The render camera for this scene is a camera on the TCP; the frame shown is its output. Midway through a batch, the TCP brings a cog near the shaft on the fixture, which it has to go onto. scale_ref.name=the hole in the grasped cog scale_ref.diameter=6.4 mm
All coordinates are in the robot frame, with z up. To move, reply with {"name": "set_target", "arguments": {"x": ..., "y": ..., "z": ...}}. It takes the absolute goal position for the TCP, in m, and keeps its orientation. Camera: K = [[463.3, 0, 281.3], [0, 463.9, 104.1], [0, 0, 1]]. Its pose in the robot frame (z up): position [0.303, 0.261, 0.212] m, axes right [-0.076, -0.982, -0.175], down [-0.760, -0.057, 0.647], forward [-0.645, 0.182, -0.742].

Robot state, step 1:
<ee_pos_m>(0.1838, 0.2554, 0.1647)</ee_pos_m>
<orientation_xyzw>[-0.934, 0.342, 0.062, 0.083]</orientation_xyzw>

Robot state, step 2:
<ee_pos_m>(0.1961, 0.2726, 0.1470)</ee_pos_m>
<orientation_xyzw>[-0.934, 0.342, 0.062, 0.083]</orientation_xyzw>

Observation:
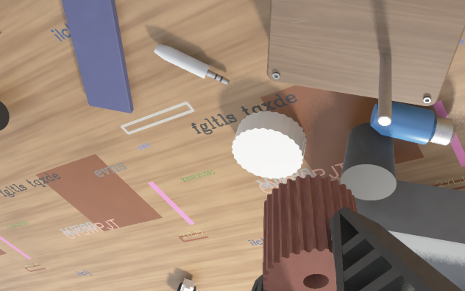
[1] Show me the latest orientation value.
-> [-0.934, 0.342, 0.062, 0.083]

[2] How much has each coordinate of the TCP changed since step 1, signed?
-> (0.0123, 0.0172, -0.0177)

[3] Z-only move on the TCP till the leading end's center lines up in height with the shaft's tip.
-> {"name": "set_target", "arguments": {"x": 0.1961, "y": 0.2726, "z": 0.0830}}
